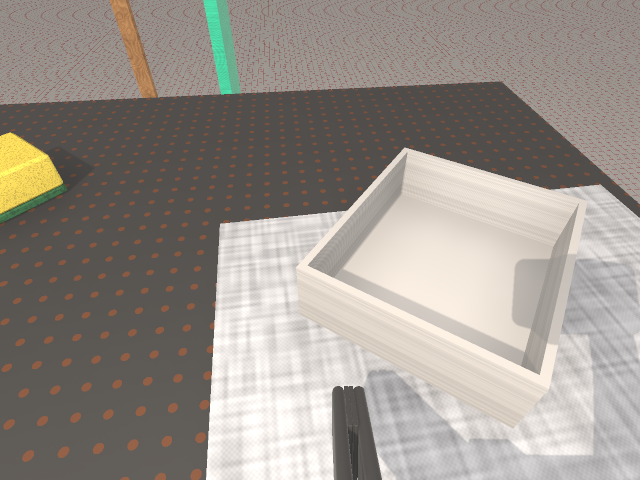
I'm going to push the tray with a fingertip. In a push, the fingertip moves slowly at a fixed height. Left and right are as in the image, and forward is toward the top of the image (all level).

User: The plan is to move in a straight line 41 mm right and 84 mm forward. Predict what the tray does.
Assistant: It slides, and turns clockwise by about 10° (seen from above).
